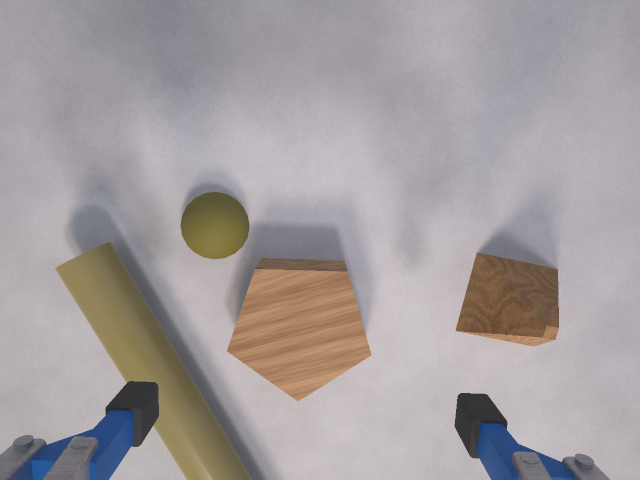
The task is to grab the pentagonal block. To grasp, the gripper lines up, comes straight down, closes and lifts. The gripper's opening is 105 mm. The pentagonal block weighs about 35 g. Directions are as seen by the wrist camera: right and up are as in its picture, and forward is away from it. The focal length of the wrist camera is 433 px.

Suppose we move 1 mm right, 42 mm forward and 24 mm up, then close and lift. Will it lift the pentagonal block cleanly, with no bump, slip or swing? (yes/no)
yes

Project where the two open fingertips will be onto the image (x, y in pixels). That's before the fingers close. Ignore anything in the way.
(195, 312) and (428, 321)

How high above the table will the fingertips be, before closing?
15 mm

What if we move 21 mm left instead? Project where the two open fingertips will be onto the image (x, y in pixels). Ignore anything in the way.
(99, 400) and (396, 410)

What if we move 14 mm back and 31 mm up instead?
(142, 320) and (469, 332)
